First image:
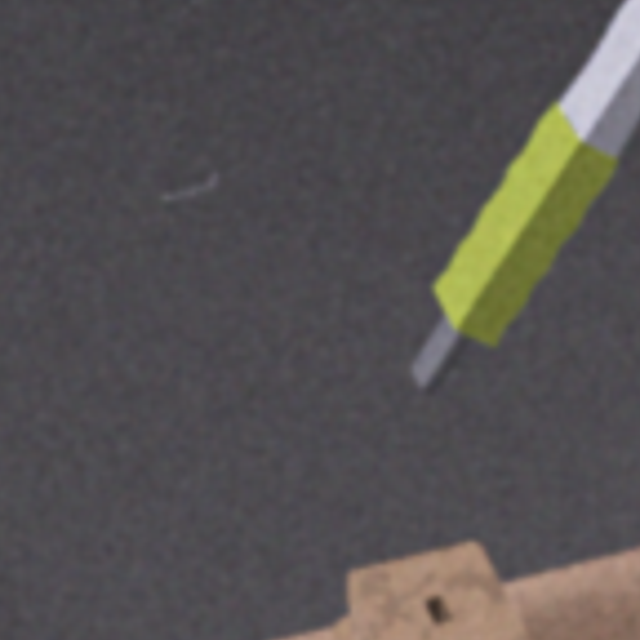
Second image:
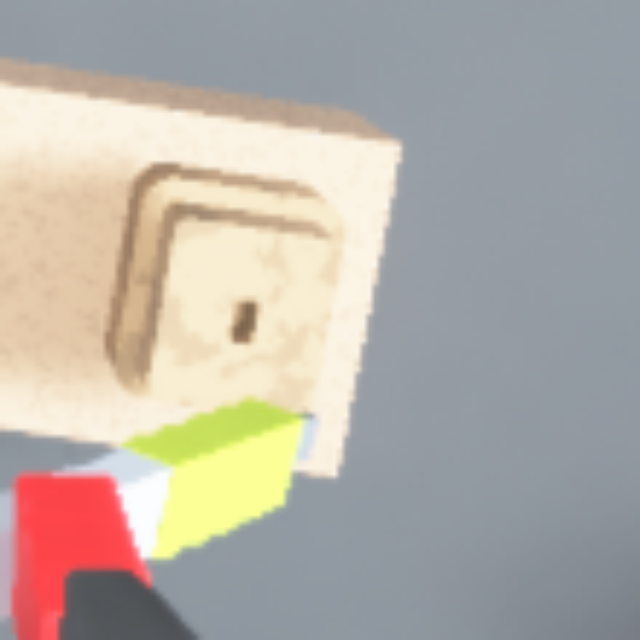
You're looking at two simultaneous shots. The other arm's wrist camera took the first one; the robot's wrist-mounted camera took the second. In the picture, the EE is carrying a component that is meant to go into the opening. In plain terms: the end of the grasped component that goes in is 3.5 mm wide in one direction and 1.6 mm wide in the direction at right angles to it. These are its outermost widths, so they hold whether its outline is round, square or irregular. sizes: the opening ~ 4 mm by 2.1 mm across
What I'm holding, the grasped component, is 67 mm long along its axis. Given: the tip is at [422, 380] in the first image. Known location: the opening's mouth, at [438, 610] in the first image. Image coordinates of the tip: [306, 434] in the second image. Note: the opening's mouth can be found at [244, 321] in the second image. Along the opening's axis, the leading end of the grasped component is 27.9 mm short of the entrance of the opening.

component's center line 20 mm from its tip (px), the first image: [543, 197]
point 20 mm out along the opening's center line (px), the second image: [286, 383]
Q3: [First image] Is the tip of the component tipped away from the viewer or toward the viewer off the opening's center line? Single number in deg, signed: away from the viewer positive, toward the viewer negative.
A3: -12
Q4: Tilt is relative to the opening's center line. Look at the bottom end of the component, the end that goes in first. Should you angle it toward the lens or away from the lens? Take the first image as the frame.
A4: away
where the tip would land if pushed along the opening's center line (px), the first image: [429, 600]
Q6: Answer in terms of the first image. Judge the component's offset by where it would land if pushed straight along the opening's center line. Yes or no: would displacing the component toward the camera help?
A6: Yes
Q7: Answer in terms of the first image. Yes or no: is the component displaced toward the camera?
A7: No
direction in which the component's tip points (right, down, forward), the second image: [0.57, -0.06, 0.82]
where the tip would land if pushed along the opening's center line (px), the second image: [245, 340]
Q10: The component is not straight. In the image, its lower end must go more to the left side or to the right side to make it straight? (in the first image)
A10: right
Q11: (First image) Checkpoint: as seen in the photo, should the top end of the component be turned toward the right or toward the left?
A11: left
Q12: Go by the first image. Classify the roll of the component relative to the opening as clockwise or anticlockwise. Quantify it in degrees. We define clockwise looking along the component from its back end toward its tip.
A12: Unclear from this view: probably between 16° clockwise and 18° anticlockwise. A closer look or another angle would help.
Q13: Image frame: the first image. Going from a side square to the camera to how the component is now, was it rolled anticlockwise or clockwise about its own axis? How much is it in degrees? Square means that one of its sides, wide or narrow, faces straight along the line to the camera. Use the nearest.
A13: Unclear from this view: somewhere between 2° clockwise and 41° anticlockwise. I'd look again from closer, or from another side.
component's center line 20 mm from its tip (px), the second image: [183, 483]
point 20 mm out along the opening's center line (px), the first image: [434, 458]
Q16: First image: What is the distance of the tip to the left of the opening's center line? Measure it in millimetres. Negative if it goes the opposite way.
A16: 1
